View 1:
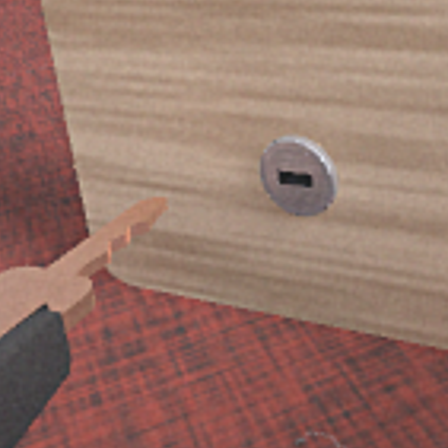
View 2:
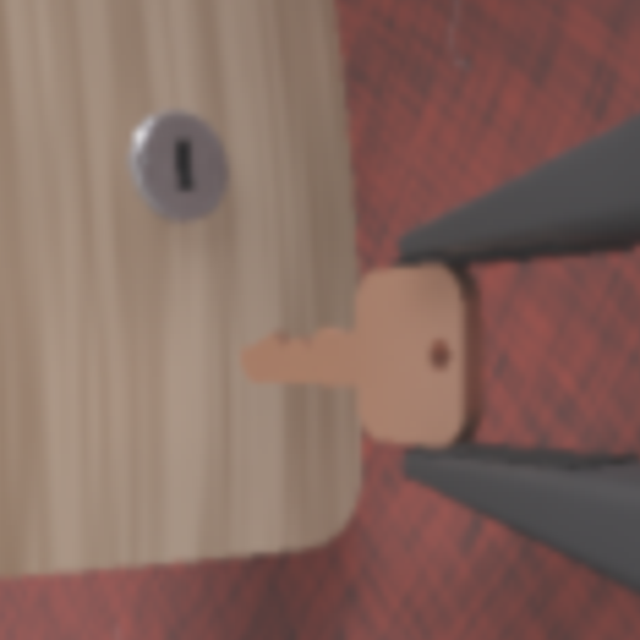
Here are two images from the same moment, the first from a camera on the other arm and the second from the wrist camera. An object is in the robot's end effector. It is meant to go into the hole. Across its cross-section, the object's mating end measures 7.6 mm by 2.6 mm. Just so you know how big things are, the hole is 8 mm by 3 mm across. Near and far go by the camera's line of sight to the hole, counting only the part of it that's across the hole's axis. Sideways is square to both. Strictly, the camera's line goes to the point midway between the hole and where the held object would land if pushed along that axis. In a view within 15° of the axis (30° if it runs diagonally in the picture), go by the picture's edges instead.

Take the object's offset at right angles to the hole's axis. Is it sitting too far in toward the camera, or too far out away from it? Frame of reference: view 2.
Too far out away from it
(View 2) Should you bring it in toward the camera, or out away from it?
In toward the camera
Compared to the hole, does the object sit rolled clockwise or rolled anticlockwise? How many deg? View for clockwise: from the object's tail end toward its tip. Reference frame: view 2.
0 degrees
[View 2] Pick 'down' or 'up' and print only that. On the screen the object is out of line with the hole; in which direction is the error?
down
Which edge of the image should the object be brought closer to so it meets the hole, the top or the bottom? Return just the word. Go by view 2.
top
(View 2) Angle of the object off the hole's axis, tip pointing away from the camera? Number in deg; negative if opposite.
0
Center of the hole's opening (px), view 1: [295, 179]
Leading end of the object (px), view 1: [162, 202]
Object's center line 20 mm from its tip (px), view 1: [97, 251]
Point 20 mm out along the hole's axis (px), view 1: [241, 228]
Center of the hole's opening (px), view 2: [183, 165]
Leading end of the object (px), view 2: [246, 355]
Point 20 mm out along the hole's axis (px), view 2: [253, 145]
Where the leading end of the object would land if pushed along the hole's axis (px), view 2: [224, 356]
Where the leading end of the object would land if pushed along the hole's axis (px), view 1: [180, 188]
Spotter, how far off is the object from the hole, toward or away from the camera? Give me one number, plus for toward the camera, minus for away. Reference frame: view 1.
-27 mm
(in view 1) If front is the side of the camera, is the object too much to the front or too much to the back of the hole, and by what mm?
Too much to the back, 27 mm.
